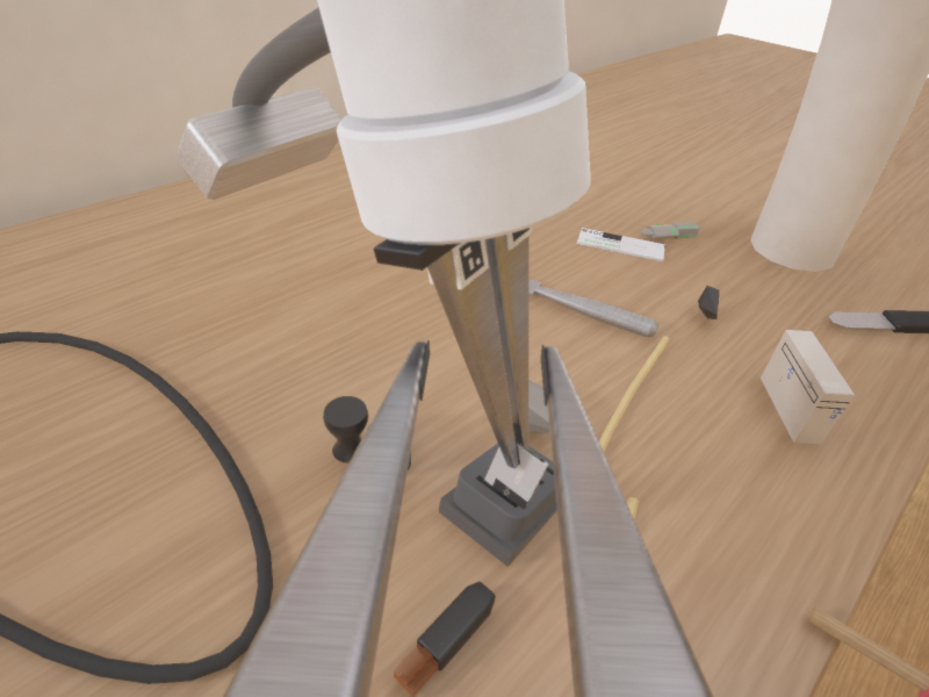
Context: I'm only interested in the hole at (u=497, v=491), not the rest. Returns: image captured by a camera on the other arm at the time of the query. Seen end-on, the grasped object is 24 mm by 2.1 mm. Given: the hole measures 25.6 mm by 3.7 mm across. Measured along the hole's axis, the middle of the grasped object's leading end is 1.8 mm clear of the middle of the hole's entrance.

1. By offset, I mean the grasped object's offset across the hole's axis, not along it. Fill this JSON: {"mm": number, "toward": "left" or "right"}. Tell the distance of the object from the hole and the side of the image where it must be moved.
{"mm": 3.9, "toward": "left"}
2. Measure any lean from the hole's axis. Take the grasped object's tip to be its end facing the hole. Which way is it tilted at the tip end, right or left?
left
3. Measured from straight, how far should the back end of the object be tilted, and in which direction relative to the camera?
3°, away from the camera
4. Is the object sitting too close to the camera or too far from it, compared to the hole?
Too close
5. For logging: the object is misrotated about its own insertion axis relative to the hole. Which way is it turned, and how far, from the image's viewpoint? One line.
counterclockwise 4 degrees
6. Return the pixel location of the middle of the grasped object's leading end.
(504, 493)
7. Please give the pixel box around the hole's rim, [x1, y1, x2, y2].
[475, 475, 520, 507]
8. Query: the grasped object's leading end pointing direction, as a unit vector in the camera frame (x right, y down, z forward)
[-0.27, 0.78, 0.57]
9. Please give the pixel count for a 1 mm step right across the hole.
2.0
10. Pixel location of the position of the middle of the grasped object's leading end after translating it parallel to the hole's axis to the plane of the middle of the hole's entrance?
(503, 496)
